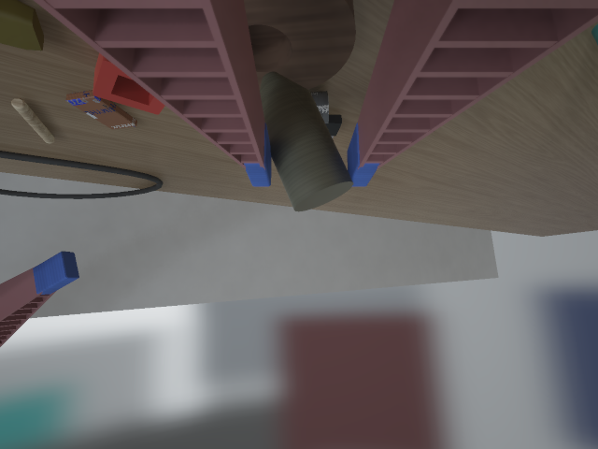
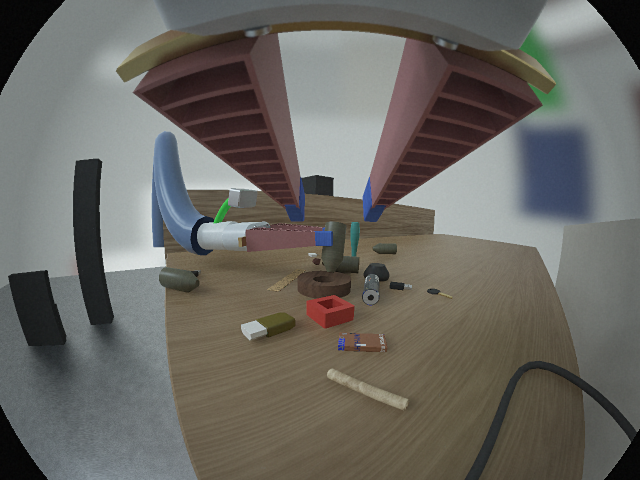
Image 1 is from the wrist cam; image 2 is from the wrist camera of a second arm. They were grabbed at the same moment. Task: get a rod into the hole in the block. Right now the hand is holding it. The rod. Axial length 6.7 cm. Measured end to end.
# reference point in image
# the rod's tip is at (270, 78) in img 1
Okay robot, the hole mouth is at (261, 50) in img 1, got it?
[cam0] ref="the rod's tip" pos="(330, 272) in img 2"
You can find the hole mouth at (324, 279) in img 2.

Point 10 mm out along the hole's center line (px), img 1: (261, 69)
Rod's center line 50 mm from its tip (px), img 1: (309, 165)
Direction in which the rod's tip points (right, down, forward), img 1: [-0.39, -0.91, 0.17]
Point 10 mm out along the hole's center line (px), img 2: (324, 272)
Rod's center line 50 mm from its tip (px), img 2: (334, 236)
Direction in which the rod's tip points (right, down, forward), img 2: [-0.12, 0.98, -0.18]
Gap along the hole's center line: 9.6 mm
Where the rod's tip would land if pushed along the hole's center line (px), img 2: (330, 279)
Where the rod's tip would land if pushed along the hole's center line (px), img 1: (269, 61)
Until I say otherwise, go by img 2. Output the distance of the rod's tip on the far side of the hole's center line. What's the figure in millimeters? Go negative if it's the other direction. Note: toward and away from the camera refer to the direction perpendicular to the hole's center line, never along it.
1.4
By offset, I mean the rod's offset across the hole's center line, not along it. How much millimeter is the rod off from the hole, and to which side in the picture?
8.1 mm to the right
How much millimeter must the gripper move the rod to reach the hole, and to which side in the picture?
8.1 mm to the left
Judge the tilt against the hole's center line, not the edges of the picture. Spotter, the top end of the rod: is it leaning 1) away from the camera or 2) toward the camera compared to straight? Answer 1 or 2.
1
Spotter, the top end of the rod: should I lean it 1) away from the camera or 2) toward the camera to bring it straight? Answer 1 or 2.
2
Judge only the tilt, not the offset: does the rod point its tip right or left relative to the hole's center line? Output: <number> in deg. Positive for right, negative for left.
-5
